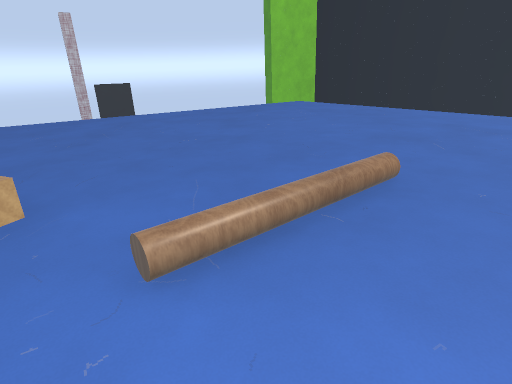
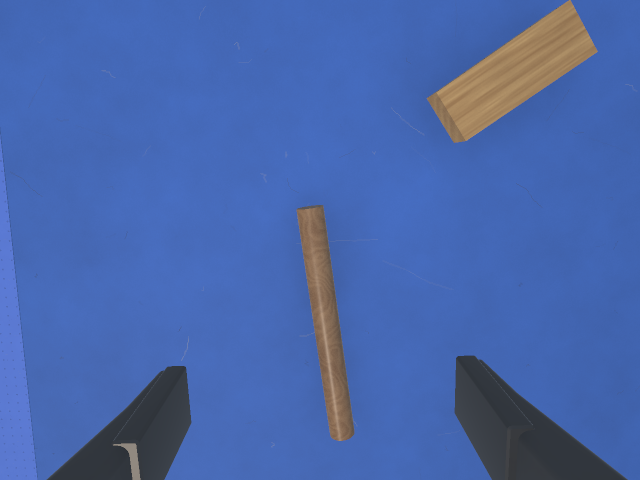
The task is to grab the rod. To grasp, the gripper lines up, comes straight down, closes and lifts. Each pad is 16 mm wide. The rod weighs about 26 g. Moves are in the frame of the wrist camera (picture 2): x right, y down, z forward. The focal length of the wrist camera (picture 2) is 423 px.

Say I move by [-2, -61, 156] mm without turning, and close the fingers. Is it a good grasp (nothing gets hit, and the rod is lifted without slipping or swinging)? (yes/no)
yes
